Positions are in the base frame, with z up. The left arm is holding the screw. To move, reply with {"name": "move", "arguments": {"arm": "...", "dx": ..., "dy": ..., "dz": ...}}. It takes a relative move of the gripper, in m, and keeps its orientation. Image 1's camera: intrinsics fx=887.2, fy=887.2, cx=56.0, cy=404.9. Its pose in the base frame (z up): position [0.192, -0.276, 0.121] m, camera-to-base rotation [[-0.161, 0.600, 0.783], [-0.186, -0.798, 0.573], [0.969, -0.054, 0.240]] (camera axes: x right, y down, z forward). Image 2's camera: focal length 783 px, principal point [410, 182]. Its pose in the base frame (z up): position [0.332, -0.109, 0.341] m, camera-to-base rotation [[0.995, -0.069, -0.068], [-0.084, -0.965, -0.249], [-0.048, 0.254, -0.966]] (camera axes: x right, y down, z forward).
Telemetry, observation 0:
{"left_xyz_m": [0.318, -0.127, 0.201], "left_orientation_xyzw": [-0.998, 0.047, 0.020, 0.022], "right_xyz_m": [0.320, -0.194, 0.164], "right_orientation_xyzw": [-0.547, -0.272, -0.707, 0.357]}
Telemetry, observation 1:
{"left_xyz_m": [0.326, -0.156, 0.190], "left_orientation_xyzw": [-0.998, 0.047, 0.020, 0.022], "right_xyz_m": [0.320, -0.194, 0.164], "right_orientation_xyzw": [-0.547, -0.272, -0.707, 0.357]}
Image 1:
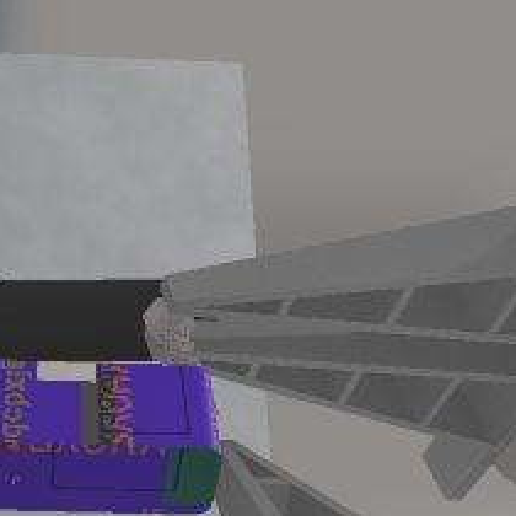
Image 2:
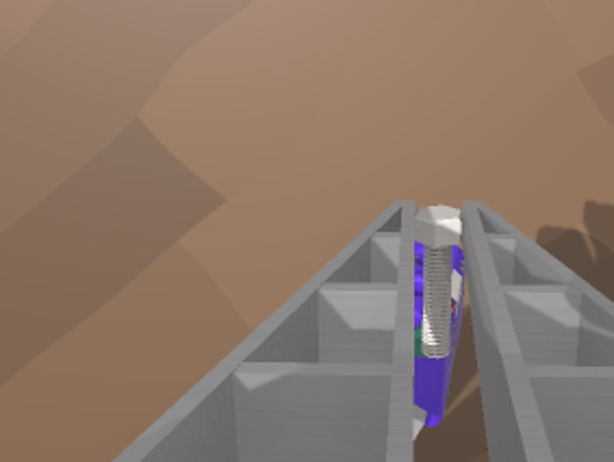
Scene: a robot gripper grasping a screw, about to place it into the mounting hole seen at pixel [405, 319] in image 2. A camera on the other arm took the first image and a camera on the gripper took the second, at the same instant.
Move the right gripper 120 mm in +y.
{"name": "move", "arguments": {"arm": "right", "dx": 0.000, "dy": 0.120, "dz": 0.000}}

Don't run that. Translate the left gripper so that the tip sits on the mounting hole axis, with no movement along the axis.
{"name": "move", "arguments": {"arm": "left", "dx": -0.007, "dy": 0.003, "dz": -0.011}}

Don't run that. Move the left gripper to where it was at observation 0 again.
{"name": "move", "arguments": {"arm": "left", "dx": -0.008, "dy": 0.029, "dz": 0.011}}

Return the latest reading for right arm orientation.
[-0.547, -0.272, -0.707, 0.357]
